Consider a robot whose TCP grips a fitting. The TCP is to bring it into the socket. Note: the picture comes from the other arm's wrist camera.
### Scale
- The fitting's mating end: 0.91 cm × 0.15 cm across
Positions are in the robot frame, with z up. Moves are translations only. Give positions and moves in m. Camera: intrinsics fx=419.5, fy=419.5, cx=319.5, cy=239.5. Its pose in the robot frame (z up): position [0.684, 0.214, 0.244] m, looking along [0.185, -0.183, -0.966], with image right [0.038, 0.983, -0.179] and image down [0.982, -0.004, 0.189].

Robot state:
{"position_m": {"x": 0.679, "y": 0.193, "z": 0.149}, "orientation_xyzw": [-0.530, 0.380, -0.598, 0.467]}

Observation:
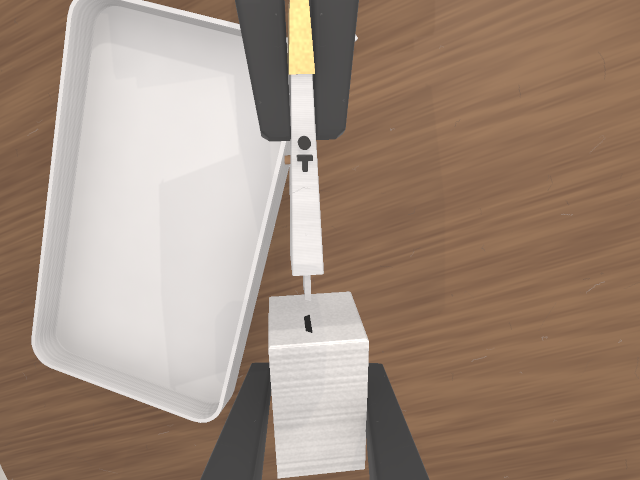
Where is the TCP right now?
{"x": 0.679, "y": 0.193, "z": 0.149}

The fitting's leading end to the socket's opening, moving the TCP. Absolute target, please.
{"x": 0.688, "y": 0.192, "z": 0.147}

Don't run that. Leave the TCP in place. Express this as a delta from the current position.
{"x": 0.000, "y": 0.000, "z": 0.000}
